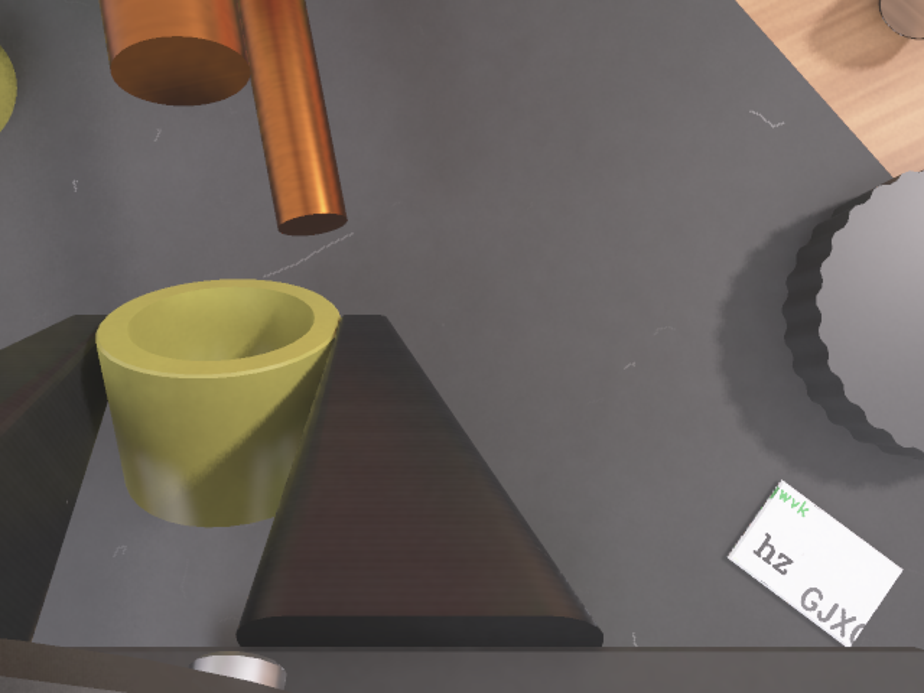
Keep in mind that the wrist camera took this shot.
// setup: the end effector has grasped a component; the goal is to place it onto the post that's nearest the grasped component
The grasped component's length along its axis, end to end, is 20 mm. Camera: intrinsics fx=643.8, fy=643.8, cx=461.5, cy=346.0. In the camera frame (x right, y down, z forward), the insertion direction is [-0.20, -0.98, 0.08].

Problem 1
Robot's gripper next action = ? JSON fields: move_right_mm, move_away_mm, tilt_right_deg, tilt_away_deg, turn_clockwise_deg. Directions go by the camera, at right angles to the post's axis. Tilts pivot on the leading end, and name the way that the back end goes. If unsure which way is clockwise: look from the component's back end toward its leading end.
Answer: {"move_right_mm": 12.5, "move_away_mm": 2.8, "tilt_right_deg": 6, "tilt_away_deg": -34, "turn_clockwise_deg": 0}
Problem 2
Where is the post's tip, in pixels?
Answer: x=313, y=225
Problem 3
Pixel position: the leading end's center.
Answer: x=224, y=319
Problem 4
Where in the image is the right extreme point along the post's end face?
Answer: x=347, y=220
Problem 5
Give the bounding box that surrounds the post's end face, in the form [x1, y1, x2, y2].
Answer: [278, 213, 347, 236]
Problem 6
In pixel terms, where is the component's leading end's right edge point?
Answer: x=339, y=312
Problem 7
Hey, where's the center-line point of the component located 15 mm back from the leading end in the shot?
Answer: x=235, y=424
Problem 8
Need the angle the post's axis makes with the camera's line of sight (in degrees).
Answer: 73°
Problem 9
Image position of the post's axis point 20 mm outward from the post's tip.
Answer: x=341, y=376
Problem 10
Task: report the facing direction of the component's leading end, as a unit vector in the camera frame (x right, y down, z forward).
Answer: [0.07, -0.89, -0.45]
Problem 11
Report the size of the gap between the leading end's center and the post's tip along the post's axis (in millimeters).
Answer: 11 mm
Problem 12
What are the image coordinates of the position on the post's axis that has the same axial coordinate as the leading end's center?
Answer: x=328, y=307
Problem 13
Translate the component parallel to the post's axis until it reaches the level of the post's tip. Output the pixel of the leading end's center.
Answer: x=209, y=230
